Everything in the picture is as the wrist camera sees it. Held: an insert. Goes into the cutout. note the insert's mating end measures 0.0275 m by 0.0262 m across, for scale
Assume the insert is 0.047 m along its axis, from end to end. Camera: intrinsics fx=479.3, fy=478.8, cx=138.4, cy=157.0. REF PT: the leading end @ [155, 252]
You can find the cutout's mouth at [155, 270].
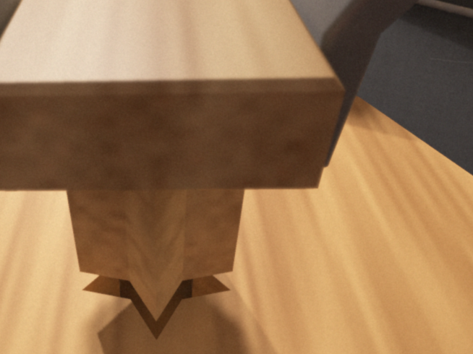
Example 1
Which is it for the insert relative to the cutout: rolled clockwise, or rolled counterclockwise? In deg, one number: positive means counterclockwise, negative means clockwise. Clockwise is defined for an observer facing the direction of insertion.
0.0

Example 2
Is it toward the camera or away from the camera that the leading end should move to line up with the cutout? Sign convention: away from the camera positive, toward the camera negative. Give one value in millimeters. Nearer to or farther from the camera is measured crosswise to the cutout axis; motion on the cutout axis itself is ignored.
0.0

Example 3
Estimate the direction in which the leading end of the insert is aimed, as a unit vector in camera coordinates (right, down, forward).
[0.03, 0.78, 0.63]

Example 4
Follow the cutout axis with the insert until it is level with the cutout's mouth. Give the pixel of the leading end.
[155, 270]

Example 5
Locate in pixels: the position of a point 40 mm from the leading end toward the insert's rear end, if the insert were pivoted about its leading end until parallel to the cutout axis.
[154, 58]
